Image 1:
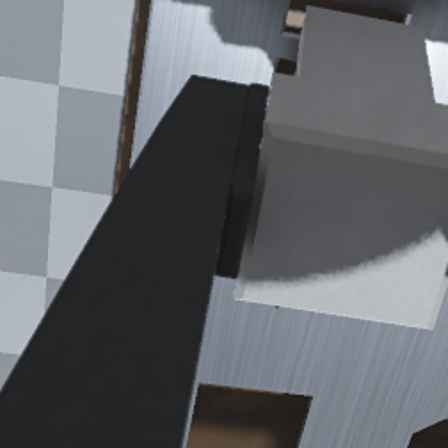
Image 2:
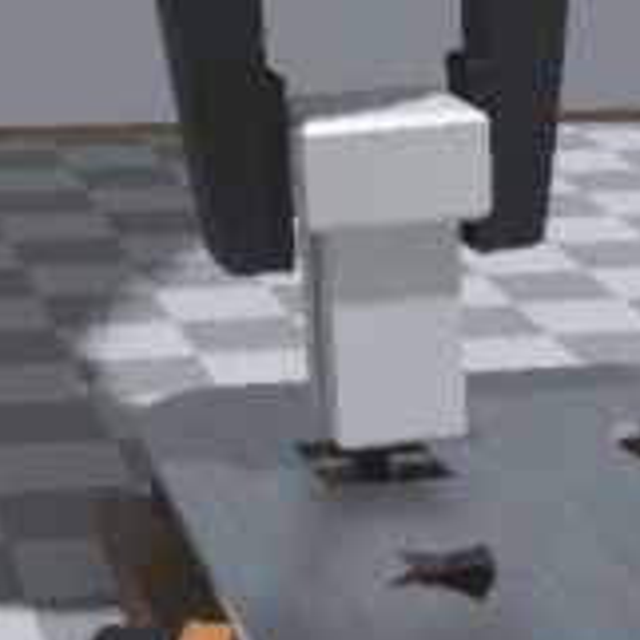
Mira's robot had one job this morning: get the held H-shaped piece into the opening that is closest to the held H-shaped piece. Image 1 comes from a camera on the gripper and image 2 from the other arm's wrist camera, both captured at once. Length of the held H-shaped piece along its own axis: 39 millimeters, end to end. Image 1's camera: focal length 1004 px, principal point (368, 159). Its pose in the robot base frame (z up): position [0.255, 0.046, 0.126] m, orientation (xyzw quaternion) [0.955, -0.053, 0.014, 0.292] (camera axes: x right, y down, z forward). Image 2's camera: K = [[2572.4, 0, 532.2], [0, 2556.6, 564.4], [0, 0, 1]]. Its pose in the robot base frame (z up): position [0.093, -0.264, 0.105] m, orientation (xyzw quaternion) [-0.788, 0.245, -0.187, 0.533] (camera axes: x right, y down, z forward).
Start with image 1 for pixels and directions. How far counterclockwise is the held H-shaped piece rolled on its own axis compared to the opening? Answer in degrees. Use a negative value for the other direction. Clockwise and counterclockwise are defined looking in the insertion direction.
1

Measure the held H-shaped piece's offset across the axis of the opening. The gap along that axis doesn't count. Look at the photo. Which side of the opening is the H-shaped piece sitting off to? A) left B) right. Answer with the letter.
B

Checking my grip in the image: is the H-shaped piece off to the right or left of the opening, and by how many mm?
Right, 2 mm

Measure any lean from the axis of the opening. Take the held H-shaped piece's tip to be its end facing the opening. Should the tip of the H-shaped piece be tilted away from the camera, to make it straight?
No

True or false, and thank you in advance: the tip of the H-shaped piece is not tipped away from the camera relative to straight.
False

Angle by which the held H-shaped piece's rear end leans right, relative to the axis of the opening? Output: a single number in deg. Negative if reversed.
-2

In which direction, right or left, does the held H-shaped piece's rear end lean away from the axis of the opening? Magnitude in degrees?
Left, 2 degrees

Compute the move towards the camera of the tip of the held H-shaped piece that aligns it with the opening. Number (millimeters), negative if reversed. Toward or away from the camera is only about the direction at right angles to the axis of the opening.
0
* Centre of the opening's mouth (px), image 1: (338, 56)
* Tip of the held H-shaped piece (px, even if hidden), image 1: (353, 66)
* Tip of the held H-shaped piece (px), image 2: (387, 427)
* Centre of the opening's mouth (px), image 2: (374, 460)
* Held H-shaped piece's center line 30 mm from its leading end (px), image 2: (375, 181)
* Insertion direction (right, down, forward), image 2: [-0.03, 0.93, 0.36]
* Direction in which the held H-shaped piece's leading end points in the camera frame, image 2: [0.03, 0.94, 0.34]
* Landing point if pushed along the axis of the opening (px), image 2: (386, 457)
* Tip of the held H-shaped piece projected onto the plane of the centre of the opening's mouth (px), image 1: (352, 53)
